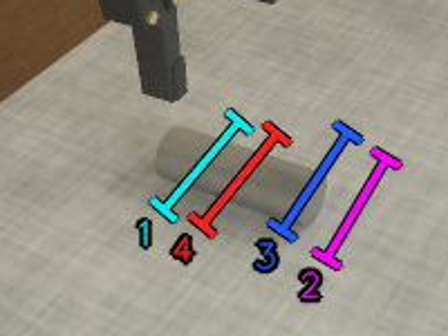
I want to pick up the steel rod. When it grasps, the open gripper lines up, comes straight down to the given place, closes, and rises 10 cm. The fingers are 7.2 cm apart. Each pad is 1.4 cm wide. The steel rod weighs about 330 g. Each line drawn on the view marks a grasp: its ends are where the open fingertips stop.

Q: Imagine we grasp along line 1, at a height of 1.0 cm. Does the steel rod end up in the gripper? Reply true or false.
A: true
